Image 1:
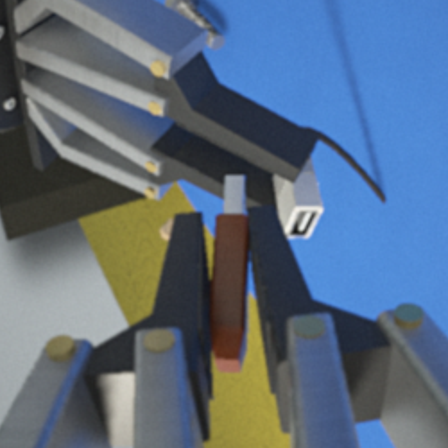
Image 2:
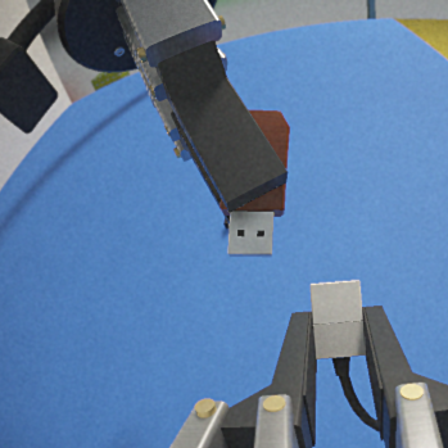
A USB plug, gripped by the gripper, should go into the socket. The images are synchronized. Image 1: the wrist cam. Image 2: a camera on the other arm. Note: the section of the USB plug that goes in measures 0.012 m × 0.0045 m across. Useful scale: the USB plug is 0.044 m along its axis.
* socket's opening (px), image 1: (302, 223)
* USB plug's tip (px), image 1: (235, 188)
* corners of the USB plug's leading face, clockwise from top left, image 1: (225, 174), (244, 174), (245, 202), (227, 201)
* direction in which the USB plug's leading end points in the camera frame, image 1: [0.00, -0.85, 0.53]
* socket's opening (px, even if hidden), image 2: (335, 284)
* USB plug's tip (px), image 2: (250, 255)
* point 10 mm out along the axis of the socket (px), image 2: (332, 255)
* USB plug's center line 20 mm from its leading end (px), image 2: (254, 185)
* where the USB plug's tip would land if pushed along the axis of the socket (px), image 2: (250, 274)
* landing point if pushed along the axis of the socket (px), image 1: (234, 172)

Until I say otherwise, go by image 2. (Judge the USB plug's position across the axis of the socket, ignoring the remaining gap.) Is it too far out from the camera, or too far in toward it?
Too far in toward the camera, 21.7 mm.

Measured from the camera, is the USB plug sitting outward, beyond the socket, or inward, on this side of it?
Inward

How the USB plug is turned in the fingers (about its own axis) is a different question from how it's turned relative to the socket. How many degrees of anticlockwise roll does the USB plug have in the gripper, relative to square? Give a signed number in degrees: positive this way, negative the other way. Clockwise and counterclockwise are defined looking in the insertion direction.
0.2

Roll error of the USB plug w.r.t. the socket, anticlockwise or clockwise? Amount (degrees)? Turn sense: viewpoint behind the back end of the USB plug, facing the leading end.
11.6° anticlockwise

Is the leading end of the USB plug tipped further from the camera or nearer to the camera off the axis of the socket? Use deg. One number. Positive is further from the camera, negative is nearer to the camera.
6.8

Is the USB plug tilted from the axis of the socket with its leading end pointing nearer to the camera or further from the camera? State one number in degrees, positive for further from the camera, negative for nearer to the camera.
6.8
